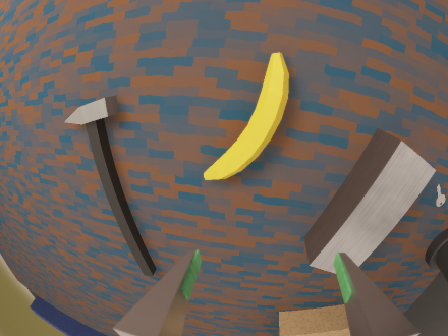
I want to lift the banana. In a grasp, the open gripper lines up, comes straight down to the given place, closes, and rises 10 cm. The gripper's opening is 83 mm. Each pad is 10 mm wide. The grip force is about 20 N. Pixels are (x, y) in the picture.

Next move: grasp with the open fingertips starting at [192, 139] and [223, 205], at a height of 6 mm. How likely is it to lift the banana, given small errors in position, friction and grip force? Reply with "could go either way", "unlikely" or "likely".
could go either way
